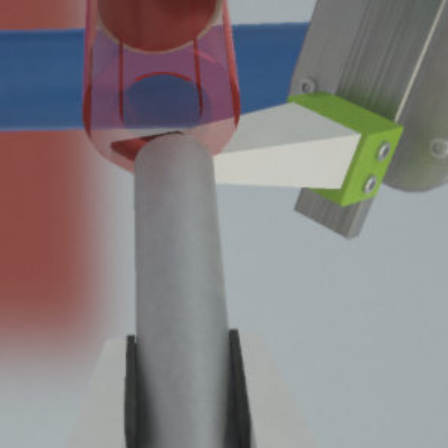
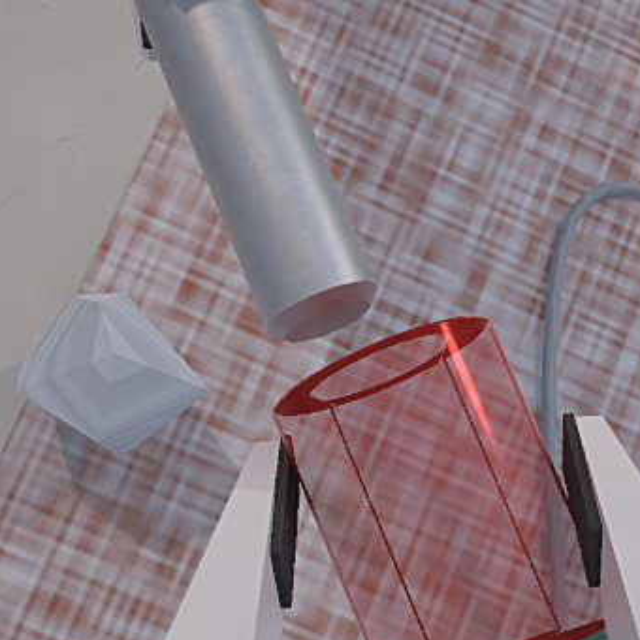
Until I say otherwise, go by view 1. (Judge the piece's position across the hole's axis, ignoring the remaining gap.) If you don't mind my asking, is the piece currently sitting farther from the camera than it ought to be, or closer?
farther
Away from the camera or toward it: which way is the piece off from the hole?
away
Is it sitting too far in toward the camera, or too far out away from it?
Too far out away from it
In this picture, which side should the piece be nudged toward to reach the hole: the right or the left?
It should be nudged toward the left.
